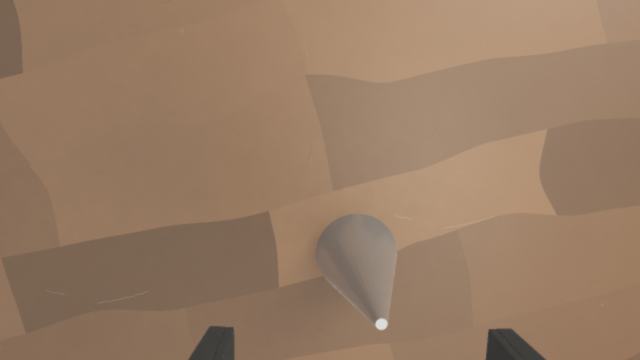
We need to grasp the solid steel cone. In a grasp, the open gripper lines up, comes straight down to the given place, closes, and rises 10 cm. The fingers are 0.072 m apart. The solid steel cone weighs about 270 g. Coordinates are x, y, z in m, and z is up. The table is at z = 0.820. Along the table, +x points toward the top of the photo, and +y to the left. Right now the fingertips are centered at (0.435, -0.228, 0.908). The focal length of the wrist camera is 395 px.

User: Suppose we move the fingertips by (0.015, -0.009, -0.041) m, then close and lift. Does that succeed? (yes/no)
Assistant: no

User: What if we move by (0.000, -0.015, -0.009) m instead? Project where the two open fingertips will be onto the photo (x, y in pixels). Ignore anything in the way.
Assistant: (287, 338) and (518, 340)
